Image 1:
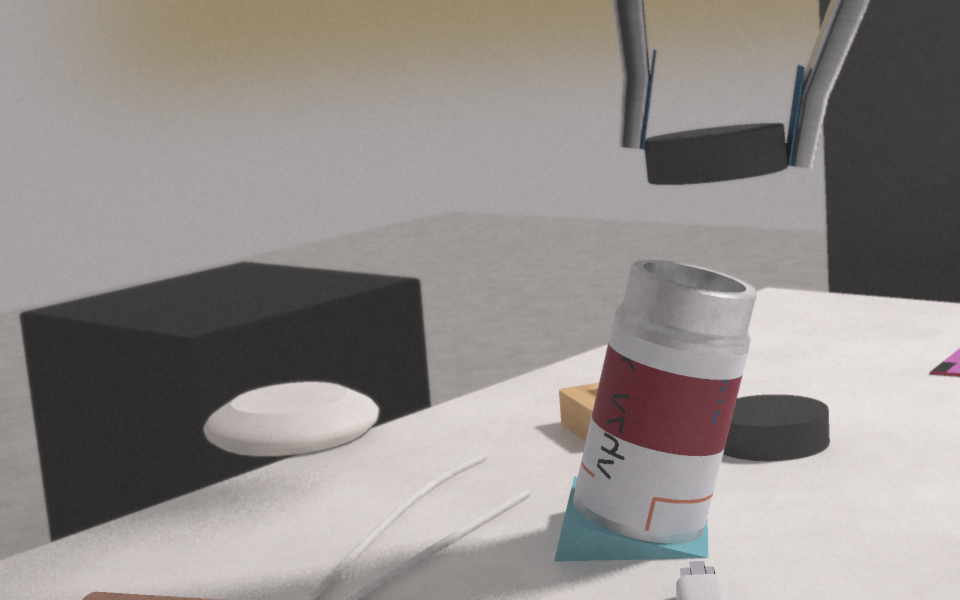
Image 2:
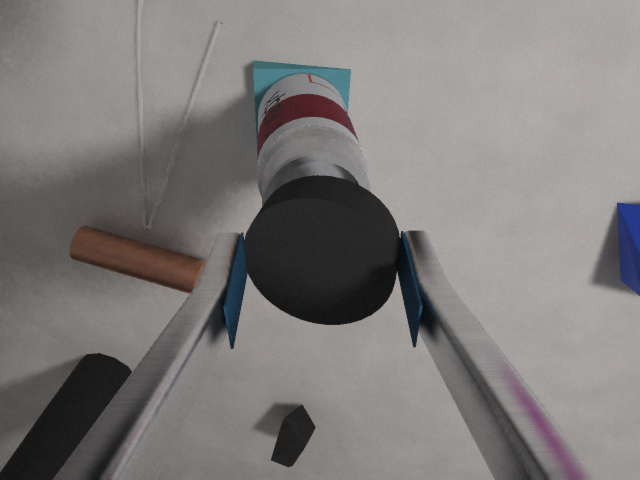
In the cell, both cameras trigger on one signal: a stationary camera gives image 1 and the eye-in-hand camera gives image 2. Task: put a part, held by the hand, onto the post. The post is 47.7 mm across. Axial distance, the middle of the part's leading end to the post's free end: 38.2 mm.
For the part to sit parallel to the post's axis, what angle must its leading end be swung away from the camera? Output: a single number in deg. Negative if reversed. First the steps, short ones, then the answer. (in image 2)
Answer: Leading end at [327, 240]
10 mm back along its center line: [321, 256]
If it were straight, that would be at [330, 257]
The difference has a component of 2.0 px towards the camera
At about 2.26 px/mm, that's 2.0 / 2.26 = 0.9 mm
Its rear end leans asin(0.9 / 10) = 5° that way, so its leading end points away from the camera
Final answer: -5
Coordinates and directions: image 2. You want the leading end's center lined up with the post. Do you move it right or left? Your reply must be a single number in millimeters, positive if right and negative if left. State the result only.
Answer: -1.3
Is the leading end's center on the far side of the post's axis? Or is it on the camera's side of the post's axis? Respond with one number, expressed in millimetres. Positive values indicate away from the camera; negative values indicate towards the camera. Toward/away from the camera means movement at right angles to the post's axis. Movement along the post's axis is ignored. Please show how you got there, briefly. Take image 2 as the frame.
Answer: Image 2: leading end at [327, 240], post at [317, 202]
Image 1: leading end at [717, 174], post at [694, 277]
Let g be the gap along the axis, d the offset away from image 2's camera, and s the offset to the right in image 2
s ≈ 1.3 mm
In image 2 it looks 14.0 mm out along the axis: 0.54 g + 0.84 d = 14.0
In image 1 it looks 39.0 mm out along the axis: 0.98 g - 0.18 d + 0.04 s = 39.0
Solving: g = 38.3 mm, d = -7.9 mm
Final answer: -7.9
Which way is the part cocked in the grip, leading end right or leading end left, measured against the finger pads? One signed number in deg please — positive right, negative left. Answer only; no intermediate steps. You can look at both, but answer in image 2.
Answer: 13
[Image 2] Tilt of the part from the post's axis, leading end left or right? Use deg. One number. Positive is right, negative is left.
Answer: 18
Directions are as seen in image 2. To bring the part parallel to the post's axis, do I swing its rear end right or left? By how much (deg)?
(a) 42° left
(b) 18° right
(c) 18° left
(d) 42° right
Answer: b
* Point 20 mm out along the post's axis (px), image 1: [706, 225]
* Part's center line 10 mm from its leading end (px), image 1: [714, 148]
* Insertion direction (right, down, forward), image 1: [-0.20, 0.95, 0.22]
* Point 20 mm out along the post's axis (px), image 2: [322, 229]
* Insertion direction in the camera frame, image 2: [-0.10, -0.60, 0.80]
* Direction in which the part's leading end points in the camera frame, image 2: [0.22, -0.55, 0.80]
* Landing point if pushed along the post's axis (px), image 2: [317, 186]
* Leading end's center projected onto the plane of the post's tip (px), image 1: [694, 272]
